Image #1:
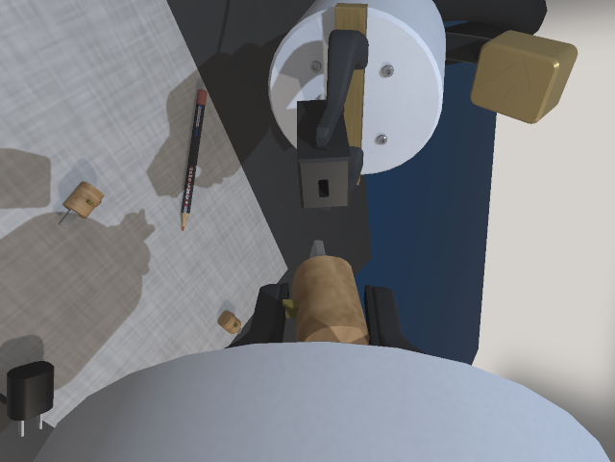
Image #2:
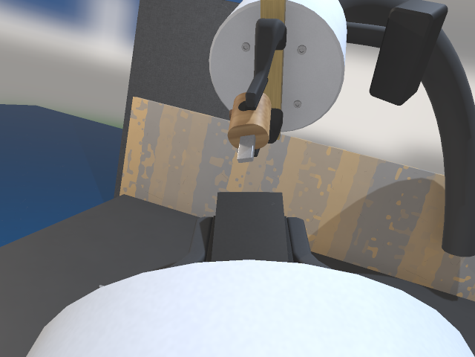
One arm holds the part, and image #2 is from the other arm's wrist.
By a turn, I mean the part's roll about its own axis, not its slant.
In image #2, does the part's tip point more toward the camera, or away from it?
Toward
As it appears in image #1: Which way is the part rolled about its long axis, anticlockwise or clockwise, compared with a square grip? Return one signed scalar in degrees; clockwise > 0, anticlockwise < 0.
13
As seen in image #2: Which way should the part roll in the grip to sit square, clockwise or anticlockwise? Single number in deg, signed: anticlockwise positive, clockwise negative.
-13
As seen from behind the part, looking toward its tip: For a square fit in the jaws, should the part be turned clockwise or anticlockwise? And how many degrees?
13° anticlockwise
